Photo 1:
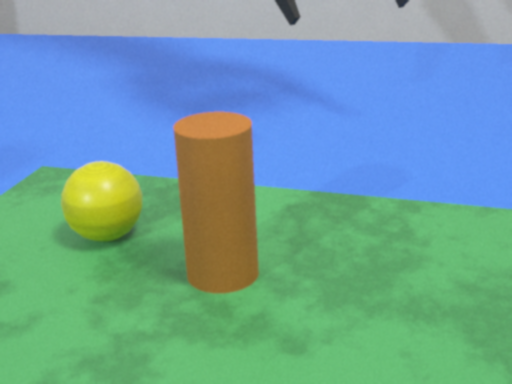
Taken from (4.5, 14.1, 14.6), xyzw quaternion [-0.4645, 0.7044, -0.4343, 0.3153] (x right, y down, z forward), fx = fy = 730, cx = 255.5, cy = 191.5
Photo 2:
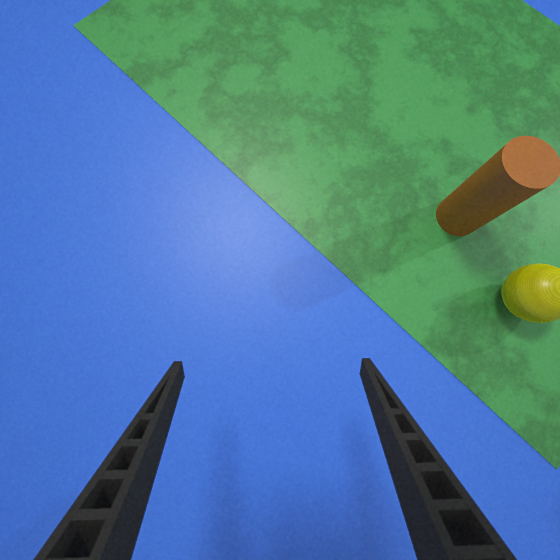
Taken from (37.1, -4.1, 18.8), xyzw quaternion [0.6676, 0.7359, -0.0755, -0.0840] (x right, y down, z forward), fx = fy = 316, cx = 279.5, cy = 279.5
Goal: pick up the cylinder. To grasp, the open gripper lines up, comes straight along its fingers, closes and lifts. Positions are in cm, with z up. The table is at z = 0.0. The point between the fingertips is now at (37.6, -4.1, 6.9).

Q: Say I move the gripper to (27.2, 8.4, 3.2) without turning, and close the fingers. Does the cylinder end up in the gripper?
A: Yes.

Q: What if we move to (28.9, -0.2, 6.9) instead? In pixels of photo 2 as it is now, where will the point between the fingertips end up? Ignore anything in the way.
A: (384, 164)

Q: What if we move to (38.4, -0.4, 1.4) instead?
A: (339, 383)

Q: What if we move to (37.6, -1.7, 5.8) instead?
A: (333, 372)

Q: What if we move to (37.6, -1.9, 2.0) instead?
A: (313, 367)

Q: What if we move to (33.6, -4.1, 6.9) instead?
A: (282, 262)

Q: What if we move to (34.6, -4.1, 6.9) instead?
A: (280, 285)

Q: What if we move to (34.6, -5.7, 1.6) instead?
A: (247, 302)

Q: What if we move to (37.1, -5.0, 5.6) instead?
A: (251, 349)
